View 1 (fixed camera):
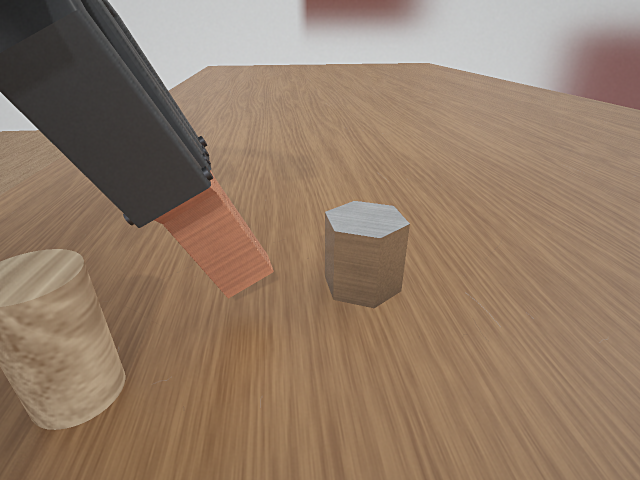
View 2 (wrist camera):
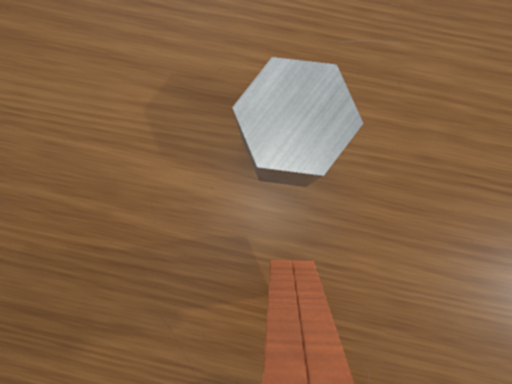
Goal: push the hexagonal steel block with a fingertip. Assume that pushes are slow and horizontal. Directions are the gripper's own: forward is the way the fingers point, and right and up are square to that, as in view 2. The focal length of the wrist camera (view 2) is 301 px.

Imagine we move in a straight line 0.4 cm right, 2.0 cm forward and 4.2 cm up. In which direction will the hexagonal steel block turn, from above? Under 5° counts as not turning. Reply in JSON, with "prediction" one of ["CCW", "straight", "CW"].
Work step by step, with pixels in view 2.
The push goes from (290, 287) to (302, 155).
In view 2, it goes mostly up.
The center of mass is at (291, 132).
The push's line passes right of the center of mass.
Pushing up, right of the center of mass, turns it counterclockwise.
Answer: {"prediction": "CCW"}
